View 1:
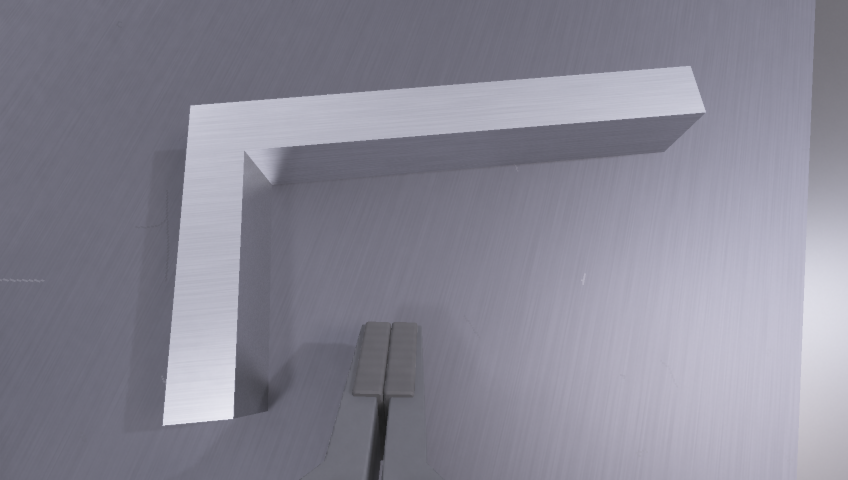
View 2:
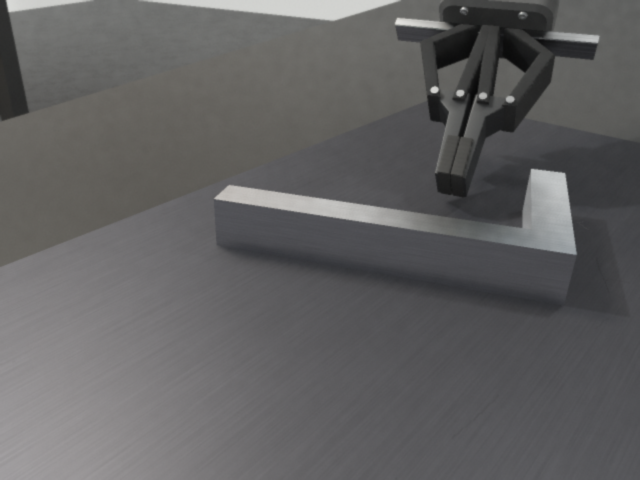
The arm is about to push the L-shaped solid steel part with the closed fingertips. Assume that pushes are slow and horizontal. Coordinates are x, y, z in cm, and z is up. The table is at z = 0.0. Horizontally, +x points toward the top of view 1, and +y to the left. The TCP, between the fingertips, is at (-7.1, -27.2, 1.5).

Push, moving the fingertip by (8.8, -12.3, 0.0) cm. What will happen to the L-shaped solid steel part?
It slides along with almost no turn.
